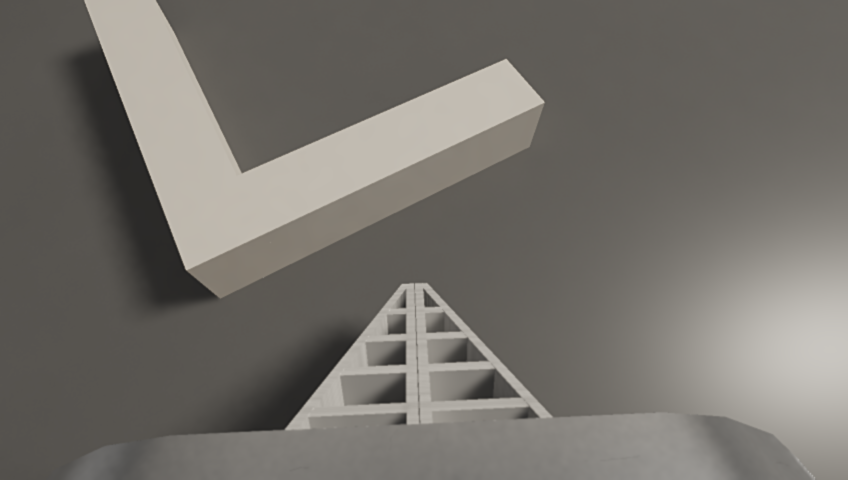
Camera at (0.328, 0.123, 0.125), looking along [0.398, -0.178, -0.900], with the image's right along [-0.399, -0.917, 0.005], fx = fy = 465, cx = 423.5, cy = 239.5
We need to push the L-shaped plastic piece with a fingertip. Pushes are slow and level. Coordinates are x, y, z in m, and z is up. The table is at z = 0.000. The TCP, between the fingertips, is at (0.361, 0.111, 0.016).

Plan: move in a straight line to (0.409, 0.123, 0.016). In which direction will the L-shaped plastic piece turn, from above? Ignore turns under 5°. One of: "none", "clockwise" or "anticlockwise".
none

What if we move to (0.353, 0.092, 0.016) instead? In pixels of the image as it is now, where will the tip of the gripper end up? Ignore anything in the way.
(497, 304)

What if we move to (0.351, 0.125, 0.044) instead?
(358, 332)
